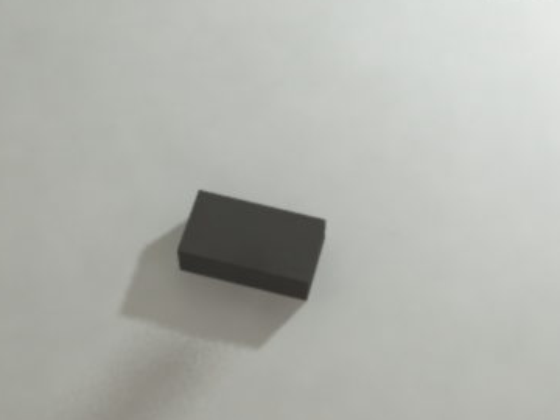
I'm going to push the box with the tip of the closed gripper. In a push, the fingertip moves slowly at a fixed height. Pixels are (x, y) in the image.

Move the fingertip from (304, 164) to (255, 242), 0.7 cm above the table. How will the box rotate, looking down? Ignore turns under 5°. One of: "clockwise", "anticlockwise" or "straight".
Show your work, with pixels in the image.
In the image, it goes mostly down.
The center of mass is at (252, 244). Projected to the push's height, it's at (252, 249).
The push's line passes through the center of mass.
Pushing down, through the center of mass, slides it with almost no turn.
Answer: straight
